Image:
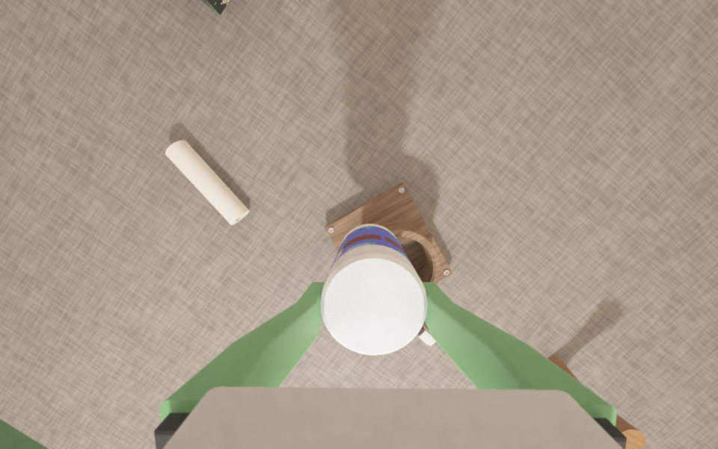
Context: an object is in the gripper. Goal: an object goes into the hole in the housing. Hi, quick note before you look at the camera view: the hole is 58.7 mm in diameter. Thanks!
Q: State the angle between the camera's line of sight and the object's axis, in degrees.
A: 13.2
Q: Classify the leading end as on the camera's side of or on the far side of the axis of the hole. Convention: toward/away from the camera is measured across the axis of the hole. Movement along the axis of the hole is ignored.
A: camera's side
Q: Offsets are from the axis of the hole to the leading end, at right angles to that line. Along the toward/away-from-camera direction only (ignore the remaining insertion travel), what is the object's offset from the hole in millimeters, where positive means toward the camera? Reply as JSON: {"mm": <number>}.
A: {"mm": 24}
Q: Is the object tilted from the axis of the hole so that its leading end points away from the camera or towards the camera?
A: away
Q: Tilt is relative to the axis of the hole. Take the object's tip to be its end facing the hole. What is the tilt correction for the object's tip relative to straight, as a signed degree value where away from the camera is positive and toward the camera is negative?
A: -1.8°
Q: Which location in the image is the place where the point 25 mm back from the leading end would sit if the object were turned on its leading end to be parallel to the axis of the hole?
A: (370, 261)
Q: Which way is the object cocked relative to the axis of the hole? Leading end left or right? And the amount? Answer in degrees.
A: 0.1° right
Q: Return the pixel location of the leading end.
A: (370, 253)
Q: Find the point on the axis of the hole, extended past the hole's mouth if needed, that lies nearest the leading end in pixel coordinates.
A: (401, 273)
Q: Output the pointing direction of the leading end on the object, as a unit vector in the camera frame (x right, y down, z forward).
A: [0.03, -0.14, 0.99]
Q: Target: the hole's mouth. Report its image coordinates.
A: (400, 270)
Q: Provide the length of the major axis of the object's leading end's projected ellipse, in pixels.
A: 56
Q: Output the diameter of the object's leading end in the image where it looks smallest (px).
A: 54
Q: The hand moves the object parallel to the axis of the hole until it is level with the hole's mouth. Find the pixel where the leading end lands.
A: (369, 251)
